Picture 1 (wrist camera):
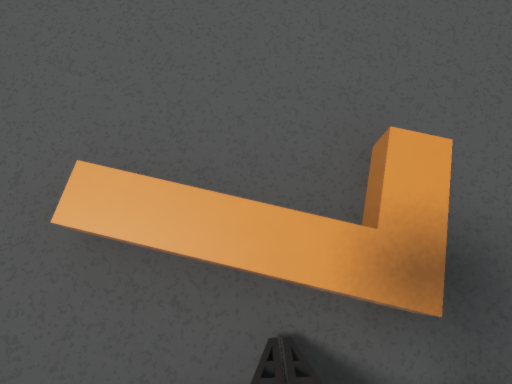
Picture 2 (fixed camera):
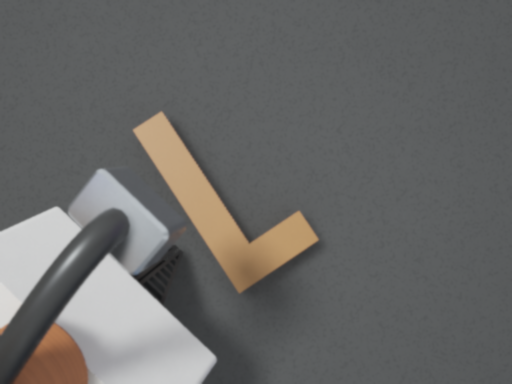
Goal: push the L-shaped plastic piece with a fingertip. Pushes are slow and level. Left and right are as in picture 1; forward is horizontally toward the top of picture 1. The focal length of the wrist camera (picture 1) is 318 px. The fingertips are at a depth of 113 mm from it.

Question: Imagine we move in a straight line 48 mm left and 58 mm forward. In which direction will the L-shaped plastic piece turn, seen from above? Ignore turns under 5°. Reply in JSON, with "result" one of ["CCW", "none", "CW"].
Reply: {"result": "CW"}
